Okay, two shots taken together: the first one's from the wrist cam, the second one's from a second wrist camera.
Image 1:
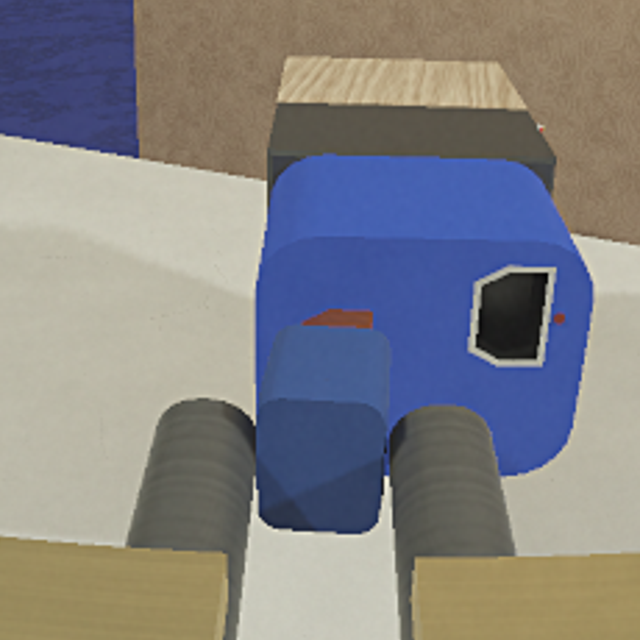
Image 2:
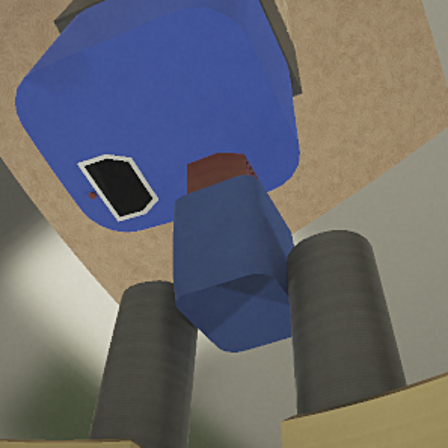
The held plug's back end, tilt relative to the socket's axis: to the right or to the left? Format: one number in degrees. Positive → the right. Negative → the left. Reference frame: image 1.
-2

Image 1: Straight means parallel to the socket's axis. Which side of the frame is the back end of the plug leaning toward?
Left

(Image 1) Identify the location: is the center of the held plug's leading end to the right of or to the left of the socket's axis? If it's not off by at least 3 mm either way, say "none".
Left

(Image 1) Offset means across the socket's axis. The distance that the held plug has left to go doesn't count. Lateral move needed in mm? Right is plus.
29.0 mm

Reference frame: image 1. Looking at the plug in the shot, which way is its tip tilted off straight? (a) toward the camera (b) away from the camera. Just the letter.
b

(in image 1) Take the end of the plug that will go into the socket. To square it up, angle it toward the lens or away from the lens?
Toward the lens

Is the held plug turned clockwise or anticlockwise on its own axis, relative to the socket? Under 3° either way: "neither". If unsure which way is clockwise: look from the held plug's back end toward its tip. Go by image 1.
neither
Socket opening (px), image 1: (510, 317)
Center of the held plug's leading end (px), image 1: (335, 357)
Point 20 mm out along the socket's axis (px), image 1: (531, 381)
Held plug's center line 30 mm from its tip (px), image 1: (320, 458)
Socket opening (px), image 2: (121, 186)
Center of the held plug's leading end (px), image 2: (230, 182)
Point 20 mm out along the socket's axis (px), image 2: (102, 245)
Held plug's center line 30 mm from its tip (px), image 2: (243, 304)
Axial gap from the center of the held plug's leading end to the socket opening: 12.6 mm
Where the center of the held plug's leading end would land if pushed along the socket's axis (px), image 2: (232, 146)
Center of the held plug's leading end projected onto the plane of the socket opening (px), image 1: (335, 318)

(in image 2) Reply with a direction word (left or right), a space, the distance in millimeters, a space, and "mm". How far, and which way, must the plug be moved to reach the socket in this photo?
left 23.0 mm

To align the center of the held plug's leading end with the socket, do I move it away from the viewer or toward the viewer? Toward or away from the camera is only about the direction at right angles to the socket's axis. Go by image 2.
Away

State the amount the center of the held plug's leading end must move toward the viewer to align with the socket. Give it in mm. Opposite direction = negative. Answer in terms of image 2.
-18.4
